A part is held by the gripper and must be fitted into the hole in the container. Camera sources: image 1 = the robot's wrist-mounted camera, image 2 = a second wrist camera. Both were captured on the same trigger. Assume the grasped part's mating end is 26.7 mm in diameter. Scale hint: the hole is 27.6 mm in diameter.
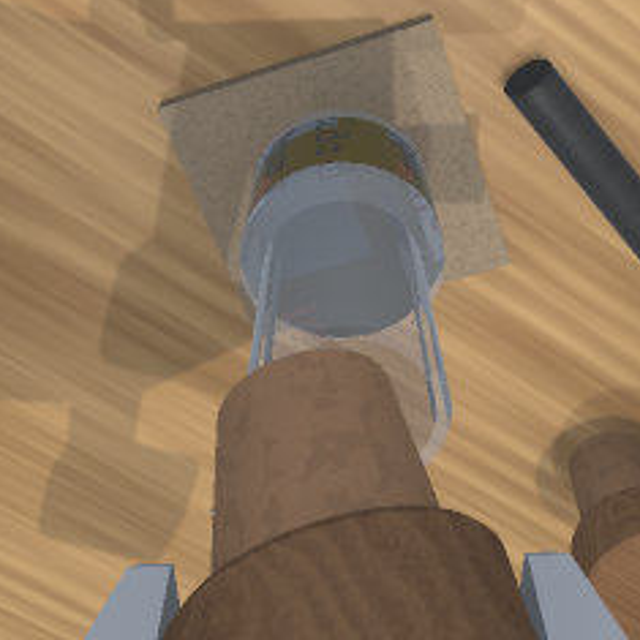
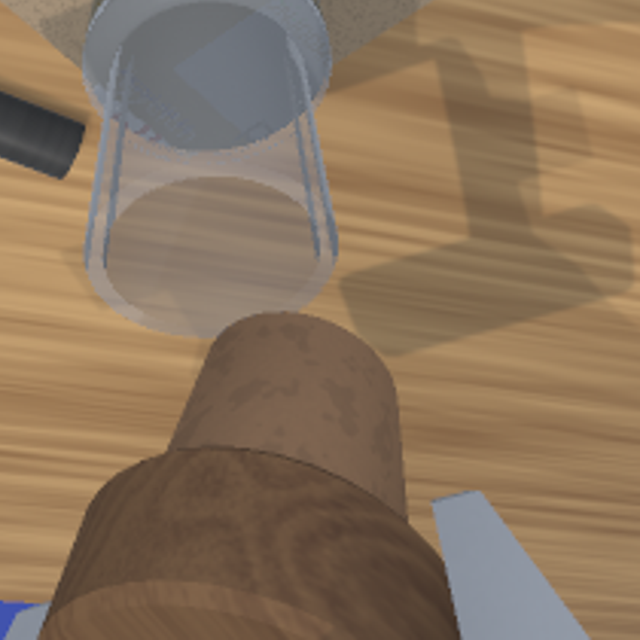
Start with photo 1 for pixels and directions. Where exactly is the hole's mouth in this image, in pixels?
[347, 414]

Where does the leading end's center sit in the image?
[305, 406]

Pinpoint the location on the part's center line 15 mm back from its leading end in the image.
[327, 535]

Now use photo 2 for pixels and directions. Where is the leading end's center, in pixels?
[299, 389]

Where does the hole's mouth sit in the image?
[212, 256]

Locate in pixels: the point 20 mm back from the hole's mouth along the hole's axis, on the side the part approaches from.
[216, 420]

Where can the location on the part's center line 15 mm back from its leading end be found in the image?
[278, 518]

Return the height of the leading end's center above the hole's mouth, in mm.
11.2

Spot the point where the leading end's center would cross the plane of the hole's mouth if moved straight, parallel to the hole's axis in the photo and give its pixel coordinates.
[289, 305]

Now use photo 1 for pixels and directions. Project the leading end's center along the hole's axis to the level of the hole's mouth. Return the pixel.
[307, 344]

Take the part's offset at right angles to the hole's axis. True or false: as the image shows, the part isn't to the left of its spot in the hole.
False

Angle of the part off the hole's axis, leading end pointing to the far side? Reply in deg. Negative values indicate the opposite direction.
-13.2

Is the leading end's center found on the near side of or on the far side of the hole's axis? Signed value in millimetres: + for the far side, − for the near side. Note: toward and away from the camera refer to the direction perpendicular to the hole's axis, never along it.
-13.0

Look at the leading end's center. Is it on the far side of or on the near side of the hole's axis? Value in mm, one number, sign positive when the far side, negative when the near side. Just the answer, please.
-13.0
